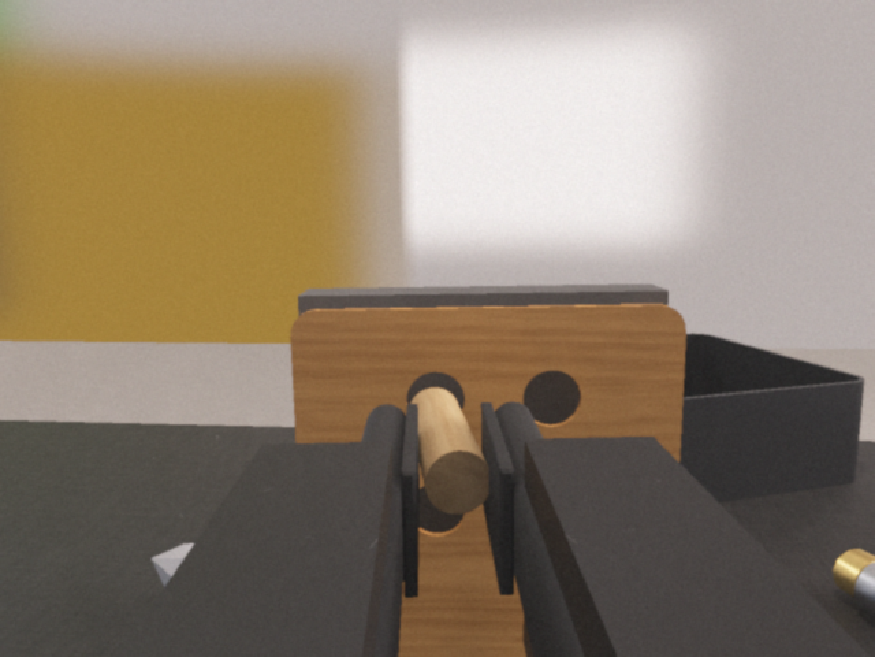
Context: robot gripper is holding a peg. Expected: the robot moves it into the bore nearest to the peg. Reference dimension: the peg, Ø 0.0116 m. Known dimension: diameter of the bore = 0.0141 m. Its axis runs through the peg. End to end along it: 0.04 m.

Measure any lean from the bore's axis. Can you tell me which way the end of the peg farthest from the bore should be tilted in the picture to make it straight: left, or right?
Left

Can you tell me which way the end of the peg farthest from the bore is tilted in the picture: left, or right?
Right
